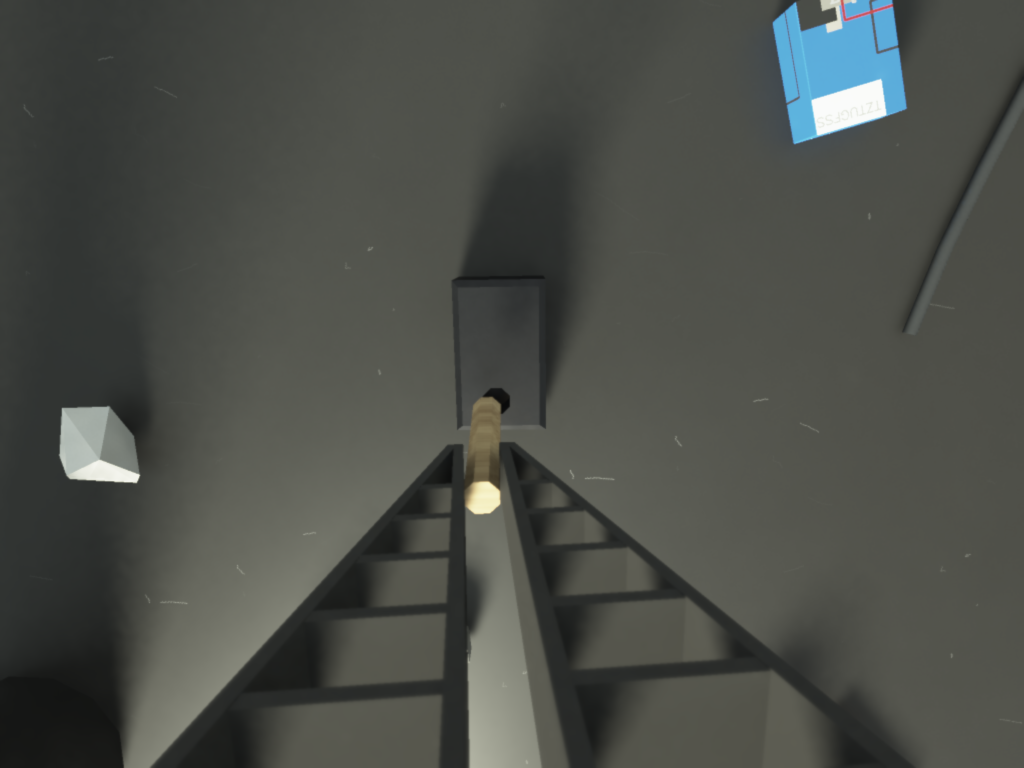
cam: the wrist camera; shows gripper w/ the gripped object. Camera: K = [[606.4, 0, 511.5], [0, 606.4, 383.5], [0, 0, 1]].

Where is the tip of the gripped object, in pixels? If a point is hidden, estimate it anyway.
(487, 409)

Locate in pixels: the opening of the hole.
(496, 401)

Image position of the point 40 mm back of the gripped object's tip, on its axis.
(482, 485)

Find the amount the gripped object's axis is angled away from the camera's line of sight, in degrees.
24.0°

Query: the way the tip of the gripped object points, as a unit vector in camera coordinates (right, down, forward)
[-0.01, -0.37, 0.93]

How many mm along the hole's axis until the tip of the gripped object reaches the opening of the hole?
Unclear from nearly end-on: roughly 0 to 18 mm. A look from the side would help.

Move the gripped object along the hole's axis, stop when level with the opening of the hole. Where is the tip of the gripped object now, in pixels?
(489, 397)

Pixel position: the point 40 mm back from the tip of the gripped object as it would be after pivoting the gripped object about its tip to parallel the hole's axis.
(475, 459)

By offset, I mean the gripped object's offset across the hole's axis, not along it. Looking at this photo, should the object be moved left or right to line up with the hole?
It should be moved right.

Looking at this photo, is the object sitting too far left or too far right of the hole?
It's sitting too far left.

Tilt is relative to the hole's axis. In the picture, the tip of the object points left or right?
left

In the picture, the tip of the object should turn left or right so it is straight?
right

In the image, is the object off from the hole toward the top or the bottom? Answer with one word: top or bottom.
top

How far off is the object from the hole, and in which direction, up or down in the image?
1.0 mm up

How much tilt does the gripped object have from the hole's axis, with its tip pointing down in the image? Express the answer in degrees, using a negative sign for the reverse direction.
-8.5

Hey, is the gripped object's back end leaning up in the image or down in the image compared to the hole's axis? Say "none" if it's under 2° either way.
down

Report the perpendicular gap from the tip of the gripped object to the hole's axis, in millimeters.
2.2 mm

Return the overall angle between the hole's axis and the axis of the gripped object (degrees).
8.7°
